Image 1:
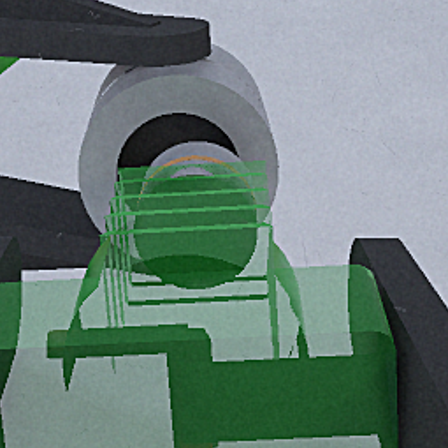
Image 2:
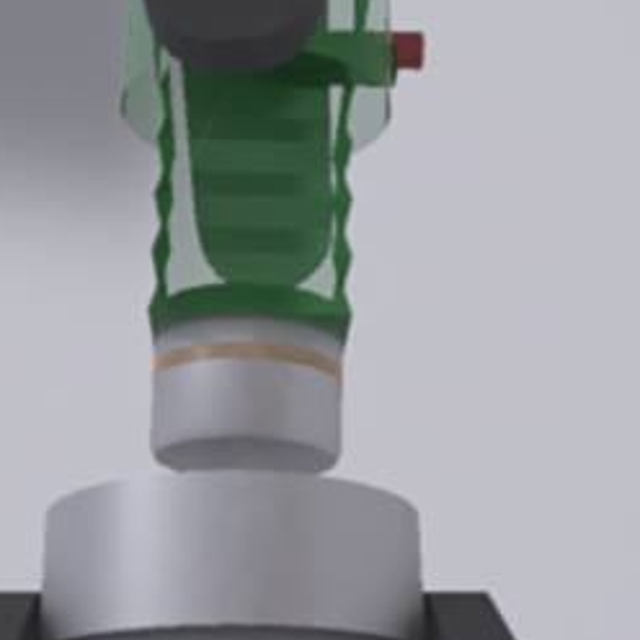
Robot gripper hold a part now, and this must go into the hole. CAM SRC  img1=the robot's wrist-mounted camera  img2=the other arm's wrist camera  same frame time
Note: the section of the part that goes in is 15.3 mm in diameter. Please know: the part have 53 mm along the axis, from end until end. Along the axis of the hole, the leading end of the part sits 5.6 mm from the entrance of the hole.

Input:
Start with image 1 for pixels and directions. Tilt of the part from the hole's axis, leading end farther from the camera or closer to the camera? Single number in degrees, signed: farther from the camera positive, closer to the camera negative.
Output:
-1.9
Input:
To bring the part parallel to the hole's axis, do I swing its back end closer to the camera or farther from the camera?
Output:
closer
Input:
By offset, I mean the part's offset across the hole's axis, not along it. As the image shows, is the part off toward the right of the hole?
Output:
Yes
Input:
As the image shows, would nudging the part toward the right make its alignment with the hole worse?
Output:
Yes
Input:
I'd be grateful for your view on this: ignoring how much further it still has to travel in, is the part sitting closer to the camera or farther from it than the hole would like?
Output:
farther
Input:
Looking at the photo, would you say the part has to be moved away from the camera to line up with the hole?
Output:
No
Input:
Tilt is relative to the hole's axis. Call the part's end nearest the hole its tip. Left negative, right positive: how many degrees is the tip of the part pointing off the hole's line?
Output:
2.4°
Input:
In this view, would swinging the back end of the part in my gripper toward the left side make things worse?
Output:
Yes
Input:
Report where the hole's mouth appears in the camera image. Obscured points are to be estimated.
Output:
(178, 172)
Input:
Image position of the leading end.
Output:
(198, 193)
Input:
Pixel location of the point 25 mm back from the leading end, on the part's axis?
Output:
(191, 283)
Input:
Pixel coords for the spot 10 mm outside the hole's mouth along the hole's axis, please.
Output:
(178, 199)
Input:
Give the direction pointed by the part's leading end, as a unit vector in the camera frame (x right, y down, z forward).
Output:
[0.02, -0.23, 0.97]
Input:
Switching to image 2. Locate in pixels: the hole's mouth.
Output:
(232, 522)
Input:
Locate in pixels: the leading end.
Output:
(245, 460)
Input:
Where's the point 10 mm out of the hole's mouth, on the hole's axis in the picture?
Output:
(232, 397)
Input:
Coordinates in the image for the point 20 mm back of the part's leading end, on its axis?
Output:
(252, 227)
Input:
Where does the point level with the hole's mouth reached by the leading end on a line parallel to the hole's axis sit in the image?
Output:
(245, 530)
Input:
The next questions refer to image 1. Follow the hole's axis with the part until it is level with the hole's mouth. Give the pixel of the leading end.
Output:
(197, 178)
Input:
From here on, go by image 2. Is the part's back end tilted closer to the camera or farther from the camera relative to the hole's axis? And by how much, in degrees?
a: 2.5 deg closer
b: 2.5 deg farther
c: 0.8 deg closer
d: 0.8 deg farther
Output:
a
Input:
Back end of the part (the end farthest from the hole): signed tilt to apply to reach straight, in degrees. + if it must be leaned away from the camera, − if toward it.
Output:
2.5°
